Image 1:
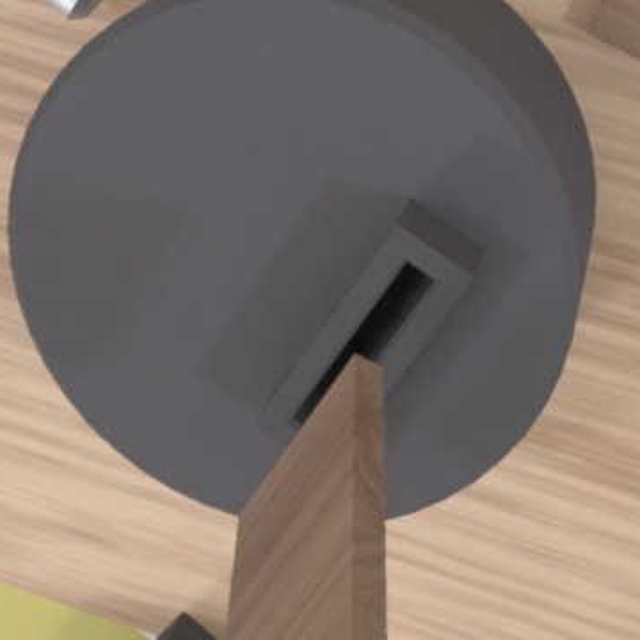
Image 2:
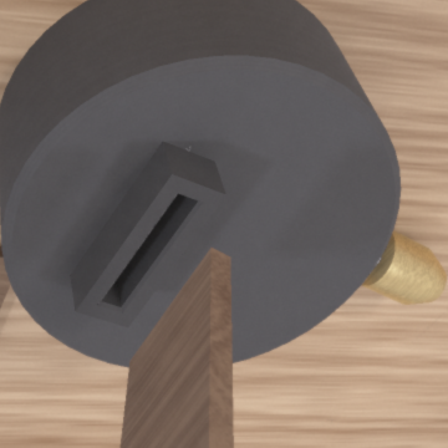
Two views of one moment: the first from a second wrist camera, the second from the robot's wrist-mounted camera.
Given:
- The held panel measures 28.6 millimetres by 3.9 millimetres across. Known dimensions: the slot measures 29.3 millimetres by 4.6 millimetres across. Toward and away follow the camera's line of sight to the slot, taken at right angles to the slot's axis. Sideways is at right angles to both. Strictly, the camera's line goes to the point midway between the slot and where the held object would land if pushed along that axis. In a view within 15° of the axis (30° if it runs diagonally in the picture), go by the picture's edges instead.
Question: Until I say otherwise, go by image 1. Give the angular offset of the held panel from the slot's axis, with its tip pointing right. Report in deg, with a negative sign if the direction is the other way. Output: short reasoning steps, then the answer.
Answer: Tip at (308, 442)
20 mm back along its center line: (302, 552)
If it were straight, that would be at (265, 528)
The difference has a component of 44.1 px right
At about 8.98 px/mm, that's 44.1 / 8.98 = 4.9 mm
Its rear end leans asin(4.9 / 20) = 14° that way, so its tip points left
Answer: -14
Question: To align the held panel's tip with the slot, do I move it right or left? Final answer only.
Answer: right
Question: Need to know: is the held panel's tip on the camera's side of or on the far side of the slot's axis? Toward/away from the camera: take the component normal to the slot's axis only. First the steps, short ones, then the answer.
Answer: Image 1: tip at (308, 442), slot at (360, 353)
Image 2: tip at (179, 309), slot at (149, 254)
Let g be the gap along the axis, d the offset away from image 1's camera, and s the offset to the right in image 1
s ≈ -0.8 mm
In image 1 it looks 12.6 mm out along the axis: 0.47 g + 0.88 d = 12.6
In image 2 it looks 10.6 mm out along the axis: 0.68 g - 0.62 d - 0.39 s = 10.6
Solving: g = 19.0 mm, d = 4.2 mm
Answer: far side
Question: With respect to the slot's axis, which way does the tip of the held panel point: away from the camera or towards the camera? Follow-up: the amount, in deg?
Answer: towards, 3°
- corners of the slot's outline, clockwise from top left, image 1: (405, 262), (434, 282), (317, 439), (290, 420)
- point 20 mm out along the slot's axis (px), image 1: (326, 422)
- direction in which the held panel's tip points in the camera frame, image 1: [0.00, -0.42, 0.91]
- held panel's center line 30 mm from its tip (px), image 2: (172, 431)
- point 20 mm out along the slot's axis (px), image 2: (166, 330)
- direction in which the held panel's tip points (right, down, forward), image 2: [0.00, -0.42, 0.91]
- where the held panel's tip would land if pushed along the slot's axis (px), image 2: (161, 238)
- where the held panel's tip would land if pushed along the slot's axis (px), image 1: (342, 375)
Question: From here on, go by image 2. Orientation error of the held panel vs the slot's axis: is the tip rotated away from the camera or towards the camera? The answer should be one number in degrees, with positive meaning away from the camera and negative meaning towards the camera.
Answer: 10
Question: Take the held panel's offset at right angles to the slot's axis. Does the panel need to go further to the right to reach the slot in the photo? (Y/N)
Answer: N
